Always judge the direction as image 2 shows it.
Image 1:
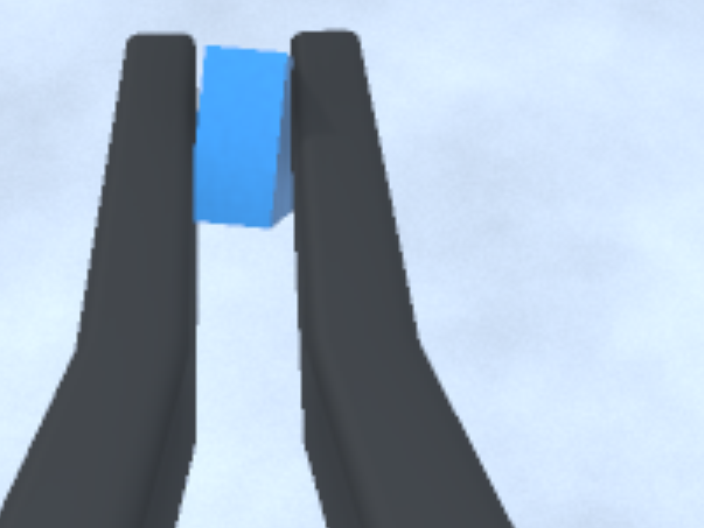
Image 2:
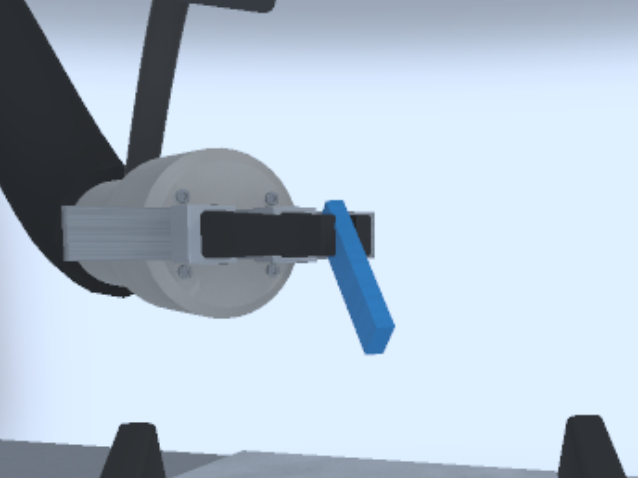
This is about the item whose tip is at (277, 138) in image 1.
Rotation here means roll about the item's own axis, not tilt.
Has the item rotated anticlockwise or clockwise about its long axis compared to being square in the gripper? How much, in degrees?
6.5° anticlockwise

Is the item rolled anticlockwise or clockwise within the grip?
Anticlockwise
